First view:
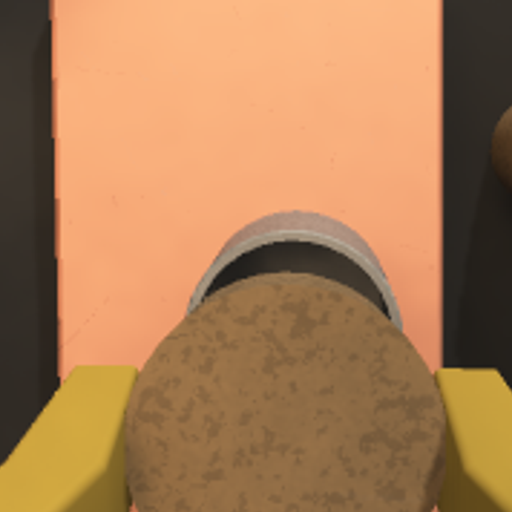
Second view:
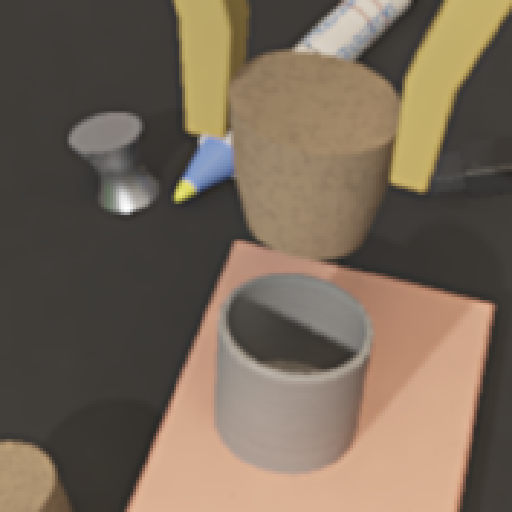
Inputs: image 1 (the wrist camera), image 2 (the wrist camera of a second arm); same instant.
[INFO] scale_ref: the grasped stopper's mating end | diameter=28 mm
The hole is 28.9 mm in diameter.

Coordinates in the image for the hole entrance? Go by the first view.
(292, 340)
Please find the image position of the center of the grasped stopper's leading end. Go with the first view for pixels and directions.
(286, 375)
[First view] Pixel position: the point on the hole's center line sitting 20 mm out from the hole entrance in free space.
(289, 375)
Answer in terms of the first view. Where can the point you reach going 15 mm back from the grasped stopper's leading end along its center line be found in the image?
(286, 412)
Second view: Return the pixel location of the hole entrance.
(297, 323)
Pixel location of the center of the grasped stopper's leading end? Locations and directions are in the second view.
(308, 219)
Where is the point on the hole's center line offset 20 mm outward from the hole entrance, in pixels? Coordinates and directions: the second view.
(305, 249)
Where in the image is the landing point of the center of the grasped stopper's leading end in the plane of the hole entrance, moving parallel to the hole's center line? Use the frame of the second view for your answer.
(295, 331)
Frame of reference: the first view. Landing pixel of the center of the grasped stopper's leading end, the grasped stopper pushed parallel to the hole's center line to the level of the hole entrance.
(292, 324)
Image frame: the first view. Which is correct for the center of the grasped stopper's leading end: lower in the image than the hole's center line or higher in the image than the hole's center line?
Higher
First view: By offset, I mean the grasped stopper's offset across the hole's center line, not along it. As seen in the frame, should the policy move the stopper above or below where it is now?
Below
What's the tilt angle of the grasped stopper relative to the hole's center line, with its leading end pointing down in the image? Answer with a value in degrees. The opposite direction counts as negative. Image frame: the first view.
0.2
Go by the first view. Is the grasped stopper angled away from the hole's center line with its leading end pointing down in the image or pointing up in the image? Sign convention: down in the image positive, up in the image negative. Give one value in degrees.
0.2
